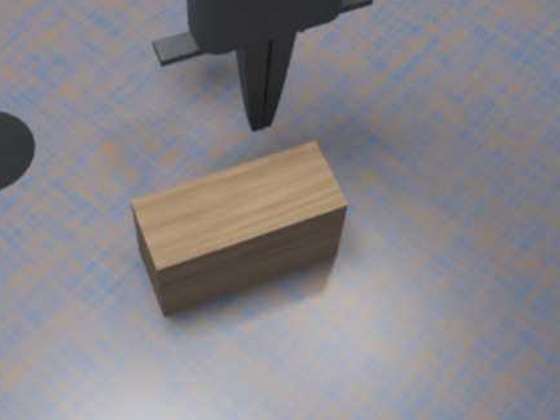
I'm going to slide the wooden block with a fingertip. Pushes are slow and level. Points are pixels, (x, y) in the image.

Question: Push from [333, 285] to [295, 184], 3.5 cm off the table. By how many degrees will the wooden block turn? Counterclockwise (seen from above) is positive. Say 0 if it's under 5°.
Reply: 35
